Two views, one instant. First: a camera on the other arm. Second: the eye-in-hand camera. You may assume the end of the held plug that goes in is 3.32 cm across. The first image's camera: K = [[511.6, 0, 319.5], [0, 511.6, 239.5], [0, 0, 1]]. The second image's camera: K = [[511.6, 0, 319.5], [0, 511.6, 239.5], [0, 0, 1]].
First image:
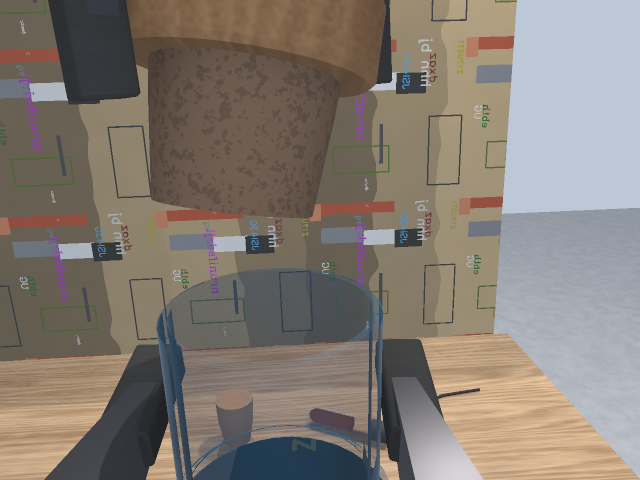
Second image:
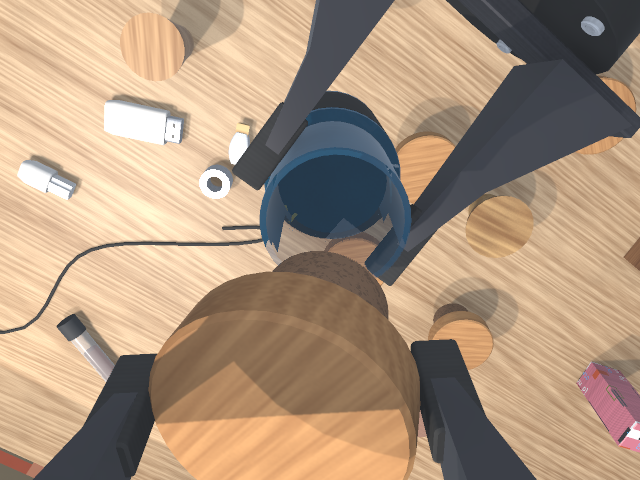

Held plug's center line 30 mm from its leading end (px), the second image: (287, 398)
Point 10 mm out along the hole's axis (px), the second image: (336, 238)
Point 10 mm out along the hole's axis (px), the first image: (268, 251)
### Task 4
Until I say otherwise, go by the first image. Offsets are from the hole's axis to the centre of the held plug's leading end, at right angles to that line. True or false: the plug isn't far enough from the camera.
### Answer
False
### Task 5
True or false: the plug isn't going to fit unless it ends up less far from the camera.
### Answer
True
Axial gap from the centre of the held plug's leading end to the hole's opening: 14.0 mm
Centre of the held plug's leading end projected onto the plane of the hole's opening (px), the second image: (324, 280)
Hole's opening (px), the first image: (271, 307)
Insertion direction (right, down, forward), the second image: [0.00, -0.38, 0.93]
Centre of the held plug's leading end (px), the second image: (324, 307)
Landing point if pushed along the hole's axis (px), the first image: (239, 276)
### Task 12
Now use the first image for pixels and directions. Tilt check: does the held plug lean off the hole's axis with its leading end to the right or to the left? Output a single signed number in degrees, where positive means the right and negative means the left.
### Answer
-10
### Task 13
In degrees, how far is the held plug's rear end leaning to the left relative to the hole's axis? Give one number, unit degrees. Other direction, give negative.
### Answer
-10
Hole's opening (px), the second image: (335, 223)
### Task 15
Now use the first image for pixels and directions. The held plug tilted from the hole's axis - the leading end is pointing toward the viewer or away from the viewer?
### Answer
Toward
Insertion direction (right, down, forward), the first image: [0.02, 0.95, 0.31]
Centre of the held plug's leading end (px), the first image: (234, 206)
